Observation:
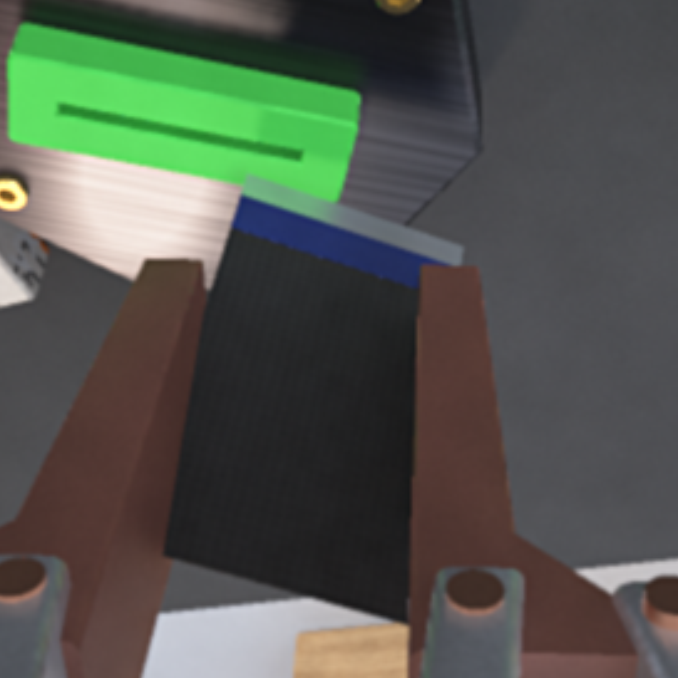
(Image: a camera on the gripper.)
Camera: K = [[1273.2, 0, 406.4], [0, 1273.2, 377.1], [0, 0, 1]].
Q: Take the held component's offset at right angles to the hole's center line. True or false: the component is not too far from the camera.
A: False
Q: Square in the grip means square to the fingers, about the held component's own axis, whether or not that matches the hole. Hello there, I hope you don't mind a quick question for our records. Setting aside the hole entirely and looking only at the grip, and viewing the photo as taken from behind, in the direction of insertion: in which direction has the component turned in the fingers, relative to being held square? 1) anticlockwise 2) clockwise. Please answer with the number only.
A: 2
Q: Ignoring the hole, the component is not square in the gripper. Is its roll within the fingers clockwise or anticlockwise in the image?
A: Clockwise
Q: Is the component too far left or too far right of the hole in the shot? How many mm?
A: Right, 23.5 mm
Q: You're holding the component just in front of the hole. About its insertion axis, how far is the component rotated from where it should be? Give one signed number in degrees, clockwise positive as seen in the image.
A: +5°
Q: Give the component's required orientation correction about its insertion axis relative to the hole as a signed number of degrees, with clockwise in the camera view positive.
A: -5°
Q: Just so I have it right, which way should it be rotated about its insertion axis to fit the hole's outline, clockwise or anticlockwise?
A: Anticlockwise
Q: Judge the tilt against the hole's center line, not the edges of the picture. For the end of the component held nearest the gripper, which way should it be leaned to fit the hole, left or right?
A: right
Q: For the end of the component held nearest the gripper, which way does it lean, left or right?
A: left
